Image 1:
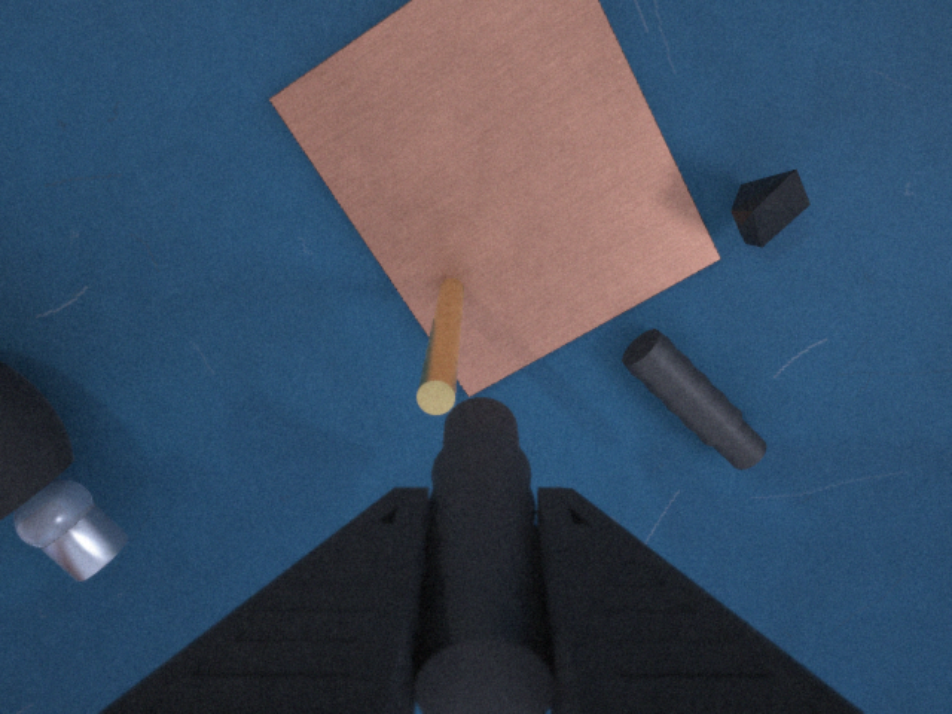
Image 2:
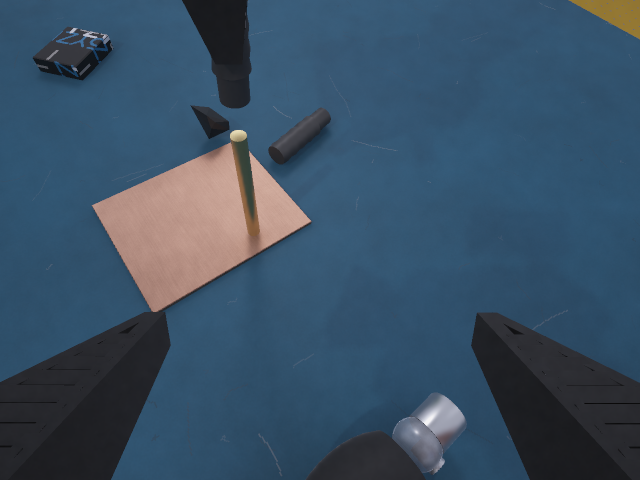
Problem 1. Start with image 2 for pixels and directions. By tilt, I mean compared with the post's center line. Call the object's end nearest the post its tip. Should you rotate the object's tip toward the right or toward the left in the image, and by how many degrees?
Toward the right, 2.3°
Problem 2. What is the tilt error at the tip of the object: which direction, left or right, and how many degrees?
Left, 2.3°
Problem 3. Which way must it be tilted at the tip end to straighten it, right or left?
right
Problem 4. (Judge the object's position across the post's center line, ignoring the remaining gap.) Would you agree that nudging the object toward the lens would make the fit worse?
No
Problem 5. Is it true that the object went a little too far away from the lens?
Yes
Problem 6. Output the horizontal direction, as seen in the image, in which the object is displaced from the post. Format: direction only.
right
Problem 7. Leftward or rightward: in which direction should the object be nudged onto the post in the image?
Leftward
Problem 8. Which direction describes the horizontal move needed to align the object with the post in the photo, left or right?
Left
